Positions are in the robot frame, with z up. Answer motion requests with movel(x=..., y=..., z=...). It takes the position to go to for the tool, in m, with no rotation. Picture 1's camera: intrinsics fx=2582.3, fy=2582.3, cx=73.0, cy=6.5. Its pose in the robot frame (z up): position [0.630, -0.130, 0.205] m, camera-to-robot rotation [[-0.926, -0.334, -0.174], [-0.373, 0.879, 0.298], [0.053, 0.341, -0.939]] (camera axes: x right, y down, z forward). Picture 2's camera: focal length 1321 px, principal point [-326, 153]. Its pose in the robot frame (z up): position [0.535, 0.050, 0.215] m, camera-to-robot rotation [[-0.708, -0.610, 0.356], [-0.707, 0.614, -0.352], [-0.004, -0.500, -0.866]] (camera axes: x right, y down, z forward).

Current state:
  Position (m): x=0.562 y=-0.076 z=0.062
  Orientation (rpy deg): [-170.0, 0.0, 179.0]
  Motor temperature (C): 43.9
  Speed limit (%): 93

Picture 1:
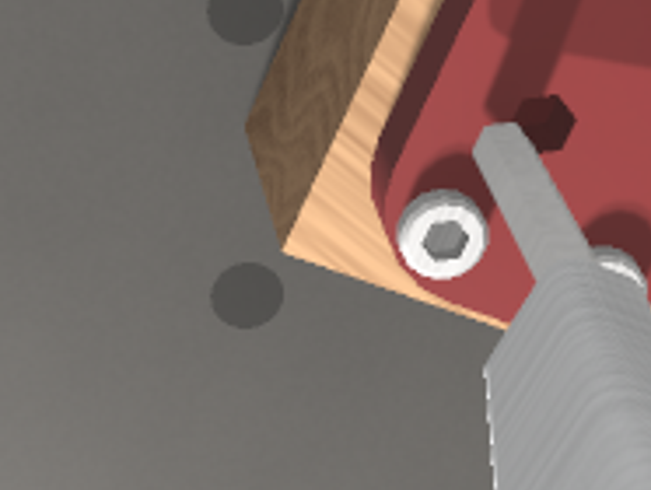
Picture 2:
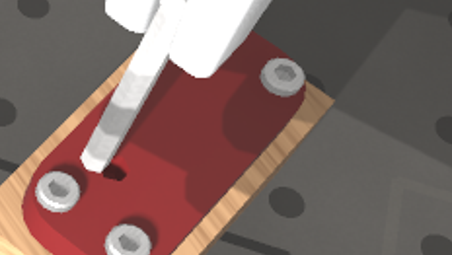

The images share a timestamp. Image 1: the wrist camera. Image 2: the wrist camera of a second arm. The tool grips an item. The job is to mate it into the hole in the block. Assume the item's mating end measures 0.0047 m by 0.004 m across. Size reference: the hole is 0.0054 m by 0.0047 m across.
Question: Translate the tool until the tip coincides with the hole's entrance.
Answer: movel(x=0.559, y=-0.078, z=0.061)
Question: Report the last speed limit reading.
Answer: 93%
